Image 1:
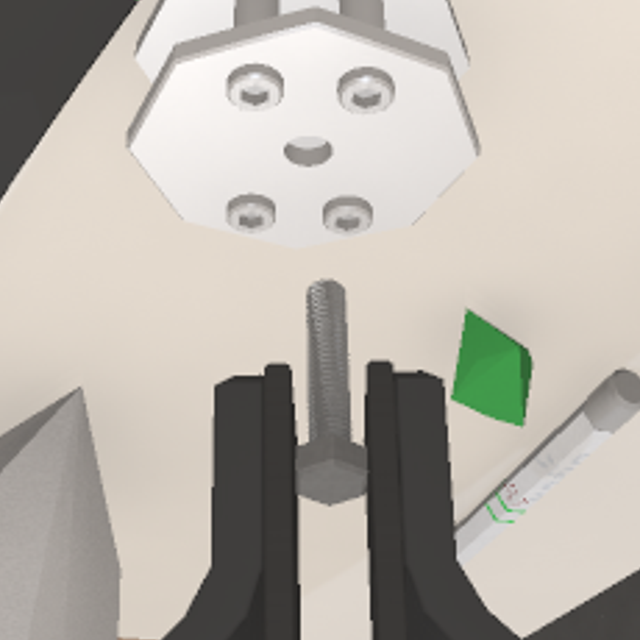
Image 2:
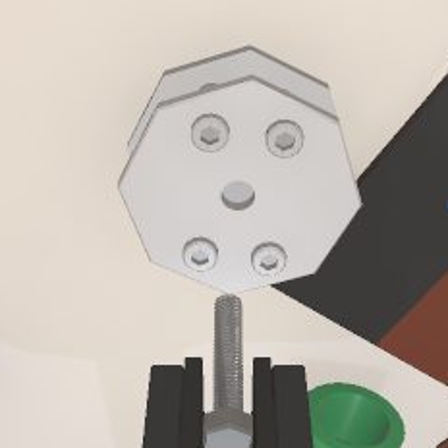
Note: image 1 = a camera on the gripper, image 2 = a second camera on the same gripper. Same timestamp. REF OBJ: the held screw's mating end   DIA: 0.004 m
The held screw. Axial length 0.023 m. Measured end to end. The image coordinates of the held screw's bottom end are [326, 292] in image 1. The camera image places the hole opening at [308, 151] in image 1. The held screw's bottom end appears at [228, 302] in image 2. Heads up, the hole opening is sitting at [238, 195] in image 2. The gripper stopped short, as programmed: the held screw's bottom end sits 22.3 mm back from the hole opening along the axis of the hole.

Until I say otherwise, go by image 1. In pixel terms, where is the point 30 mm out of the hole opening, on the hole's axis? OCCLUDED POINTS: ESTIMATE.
[312, 384]

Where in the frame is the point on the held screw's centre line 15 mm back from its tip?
[329, 410]

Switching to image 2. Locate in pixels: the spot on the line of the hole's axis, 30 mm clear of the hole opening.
[240, 307]

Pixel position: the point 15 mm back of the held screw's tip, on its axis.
[228, 387]

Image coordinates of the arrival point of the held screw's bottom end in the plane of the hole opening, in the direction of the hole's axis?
[228, 222]

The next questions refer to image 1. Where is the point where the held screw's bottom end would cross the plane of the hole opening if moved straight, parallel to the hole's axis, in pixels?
[321, 122]

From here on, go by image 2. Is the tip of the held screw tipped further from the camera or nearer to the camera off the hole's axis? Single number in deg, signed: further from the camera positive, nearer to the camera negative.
-11

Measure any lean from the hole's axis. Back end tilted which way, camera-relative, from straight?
Away from the camera.

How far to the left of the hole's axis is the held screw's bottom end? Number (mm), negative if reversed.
1.7

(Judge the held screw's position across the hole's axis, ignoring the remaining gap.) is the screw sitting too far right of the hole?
no

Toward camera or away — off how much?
5.0 mm away from the camera.

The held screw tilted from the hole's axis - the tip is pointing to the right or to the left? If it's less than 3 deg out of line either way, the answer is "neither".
neither
